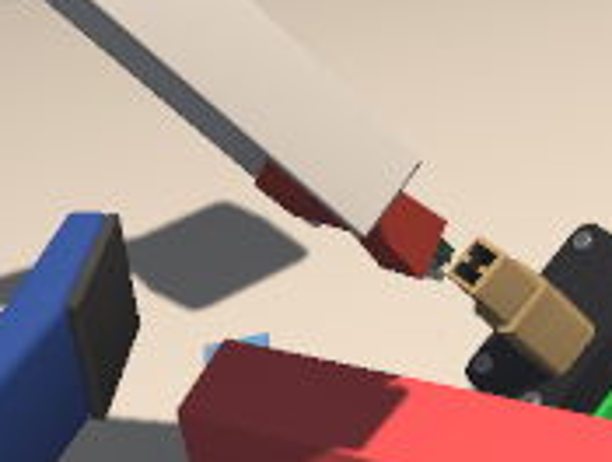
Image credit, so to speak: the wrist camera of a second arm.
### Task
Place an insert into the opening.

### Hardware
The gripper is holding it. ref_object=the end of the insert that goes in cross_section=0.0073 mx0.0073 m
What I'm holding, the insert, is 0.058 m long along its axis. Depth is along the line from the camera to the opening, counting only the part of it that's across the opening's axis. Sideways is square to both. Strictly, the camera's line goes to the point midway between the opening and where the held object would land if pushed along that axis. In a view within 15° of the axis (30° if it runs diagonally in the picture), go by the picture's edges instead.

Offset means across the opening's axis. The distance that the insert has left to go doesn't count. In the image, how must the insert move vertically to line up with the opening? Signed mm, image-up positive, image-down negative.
+5.5 mm

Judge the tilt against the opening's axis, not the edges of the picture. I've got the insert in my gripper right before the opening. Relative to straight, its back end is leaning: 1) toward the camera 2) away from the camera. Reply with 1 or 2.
1

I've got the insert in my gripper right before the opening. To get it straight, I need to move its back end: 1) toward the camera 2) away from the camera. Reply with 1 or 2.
2

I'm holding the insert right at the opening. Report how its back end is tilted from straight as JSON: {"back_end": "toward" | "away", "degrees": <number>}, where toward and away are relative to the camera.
{"back_end": "toward", "degrees": 19}

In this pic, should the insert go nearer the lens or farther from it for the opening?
Farther
